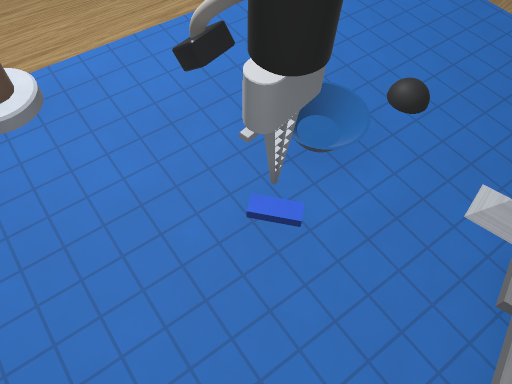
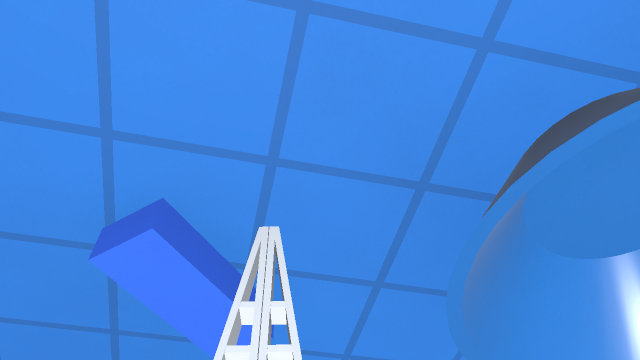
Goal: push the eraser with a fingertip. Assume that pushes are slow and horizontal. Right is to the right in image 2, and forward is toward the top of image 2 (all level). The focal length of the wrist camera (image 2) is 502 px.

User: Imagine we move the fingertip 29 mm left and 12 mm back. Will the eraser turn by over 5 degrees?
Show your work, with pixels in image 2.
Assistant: The push goes from [269, 233] to [166, 267].
In image 2, it goes mostly left.
The center of mass is at [191, 286].
The push's line passes above the center of mass.
Pushing left, above the center of mass, turns it counterclockwise.
Answer: Yes

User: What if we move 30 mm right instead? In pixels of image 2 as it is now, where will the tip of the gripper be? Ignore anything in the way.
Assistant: [385, 231]

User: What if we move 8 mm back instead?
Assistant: [271, 255]
